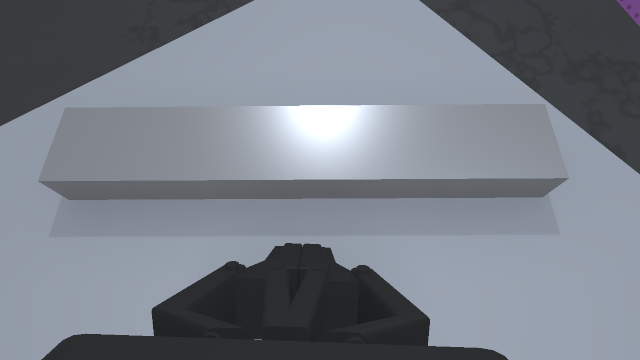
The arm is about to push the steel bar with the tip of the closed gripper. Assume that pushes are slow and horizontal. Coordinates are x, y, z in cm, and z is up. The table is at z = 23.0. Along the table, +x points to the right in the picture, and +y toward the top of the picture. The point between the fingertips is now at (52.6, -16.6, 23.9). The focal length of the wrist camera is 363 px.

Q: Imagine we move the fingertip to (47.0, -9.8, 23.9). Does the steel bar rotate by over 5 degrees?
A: Yes

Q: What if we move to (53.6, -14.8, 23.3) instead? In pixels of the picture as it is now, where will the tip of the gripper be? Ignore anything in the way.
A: (327, 234)
